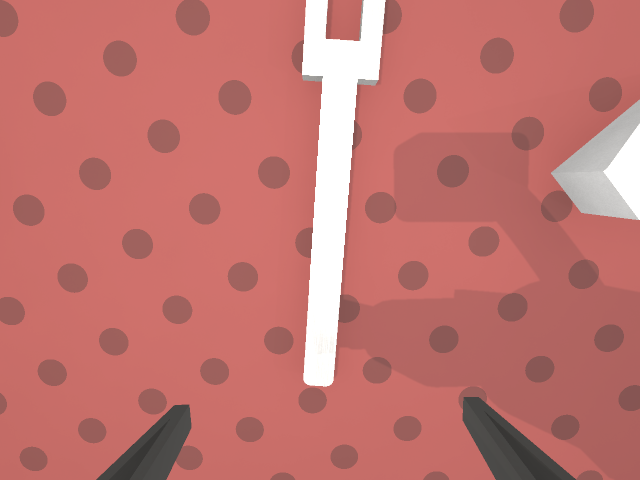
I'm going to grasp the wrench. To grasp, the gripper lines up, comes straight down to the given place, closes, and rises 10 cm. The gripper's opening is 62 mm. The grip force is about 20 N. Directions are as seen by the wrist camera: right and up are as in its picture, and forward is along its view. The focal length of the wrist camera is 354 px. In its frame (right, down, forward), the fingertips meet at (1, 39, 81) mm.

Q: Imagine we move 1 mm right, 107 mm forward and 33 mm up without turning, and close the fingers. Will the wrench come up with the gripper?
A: Yes
